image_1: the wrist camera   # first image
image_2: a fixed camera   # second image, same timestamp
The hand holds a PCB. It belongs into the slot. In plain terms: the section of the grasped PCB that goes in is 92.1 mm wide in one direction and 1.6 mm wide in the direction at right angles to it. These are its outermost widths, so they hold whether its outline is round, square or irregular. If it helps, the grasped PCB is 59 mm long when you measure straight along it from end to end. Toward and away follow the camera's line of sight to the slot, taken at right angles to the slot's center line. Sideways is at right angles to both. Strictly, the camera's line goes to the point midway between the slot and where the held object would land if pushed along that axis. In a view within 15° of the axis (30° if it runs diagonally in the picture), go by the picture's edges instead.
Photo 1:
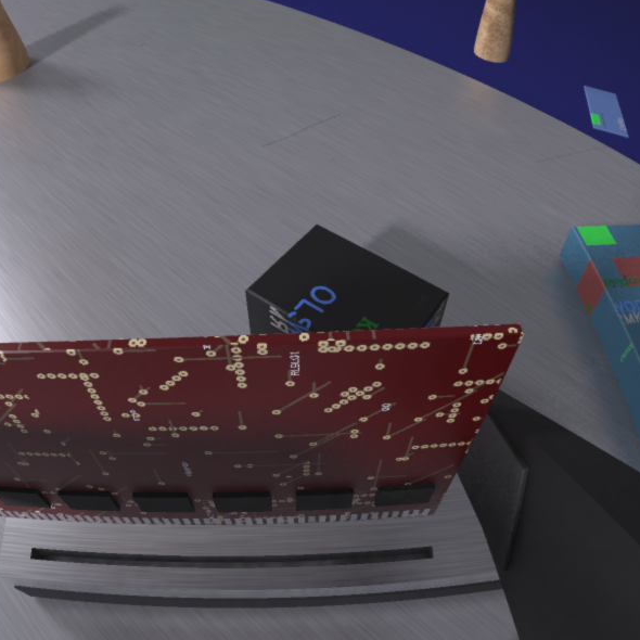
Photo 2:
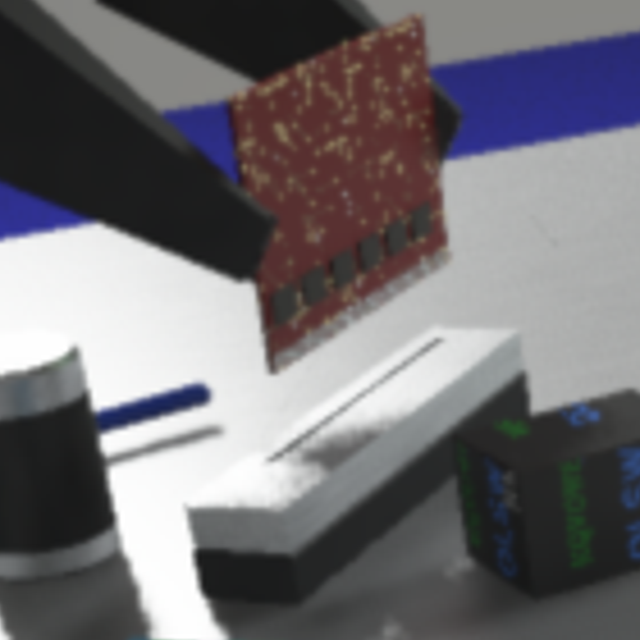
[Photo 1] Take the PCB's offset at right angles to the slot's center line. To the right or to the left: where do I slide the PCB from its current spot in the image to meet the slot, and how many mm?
To the right, 0.9 mm

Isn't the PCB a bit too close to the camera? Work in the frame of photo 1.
No

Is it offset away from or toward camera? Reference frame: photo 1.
Away
